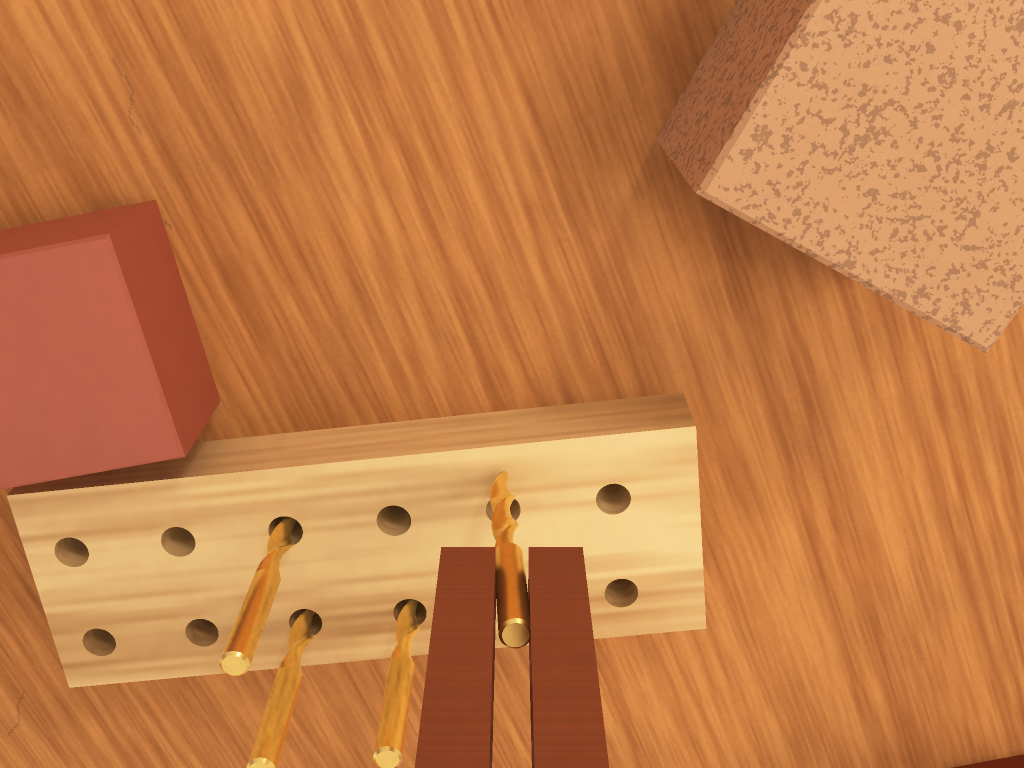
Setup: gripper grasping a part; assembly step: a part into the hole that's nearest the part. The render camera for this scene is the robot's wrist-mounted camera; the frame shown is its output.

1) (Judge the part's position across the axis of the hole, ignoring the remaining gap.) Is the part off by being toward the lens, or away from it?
Toward the lens, 6.1 mm.
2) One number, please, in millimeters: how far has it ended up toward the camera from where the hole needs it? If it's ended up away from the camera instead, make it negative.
+6.1 mm
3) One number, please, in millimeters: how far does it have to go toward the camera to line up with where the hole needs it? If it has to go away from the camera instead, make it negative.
-6.1 mm
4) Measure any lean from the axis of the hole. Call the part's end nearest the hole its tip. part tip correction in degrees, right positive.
2.5
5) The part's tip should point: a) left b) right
b
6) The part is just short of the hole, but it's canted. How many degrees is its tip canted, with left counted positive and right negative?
+2.5°
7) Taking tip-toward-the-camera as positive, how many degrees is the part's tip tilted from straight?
-4.9 degrees
